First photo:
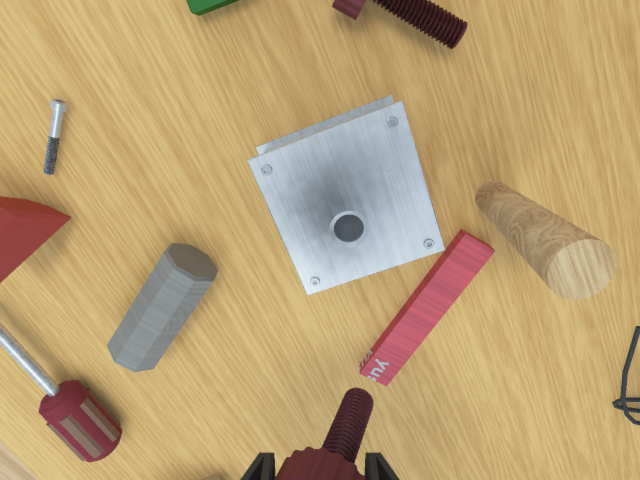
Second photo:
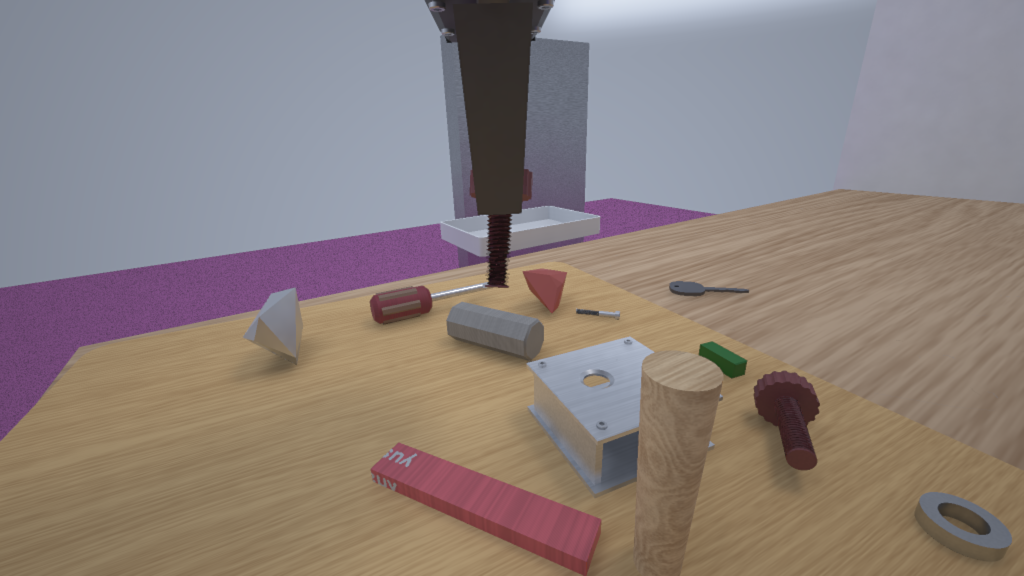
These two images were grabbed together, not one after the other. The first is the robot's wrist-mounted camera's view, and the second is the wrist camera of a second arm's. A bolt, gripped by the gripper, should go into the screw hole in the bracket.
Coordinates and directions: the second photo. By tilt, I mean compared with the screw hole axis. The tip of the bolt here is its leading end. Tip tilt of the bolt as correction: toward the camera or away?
As correction, the tip should be tilted 19.4° away from the camera.

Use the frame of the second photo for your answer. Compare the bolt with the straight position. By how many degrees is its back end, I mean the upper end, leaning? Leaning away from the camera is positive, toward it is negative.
+19.4°

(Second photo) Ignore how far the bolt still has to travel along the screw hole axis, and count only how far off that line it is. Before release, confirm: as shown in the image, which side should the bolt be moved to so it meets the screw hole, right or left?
Right

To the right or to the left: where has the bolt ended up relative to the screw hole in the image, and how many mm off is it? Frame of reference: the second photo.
To the left, 40.6 mm

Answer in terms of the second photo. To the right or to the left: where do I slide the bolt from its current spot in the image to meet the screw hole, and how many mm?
To the right, 40.6 mm

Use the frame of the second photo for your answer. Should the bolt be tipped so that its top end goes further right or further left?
left

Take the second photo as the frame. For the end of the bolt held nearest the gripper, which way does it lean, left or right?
right

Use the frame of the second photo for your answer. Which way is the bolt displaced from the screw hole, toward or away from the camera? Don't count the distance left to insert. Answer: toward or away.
toward

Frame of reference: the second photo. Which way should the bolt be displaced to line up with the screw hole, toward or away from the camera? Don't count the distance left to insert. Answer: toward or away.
away

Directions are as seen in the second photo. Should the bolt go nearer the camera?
No
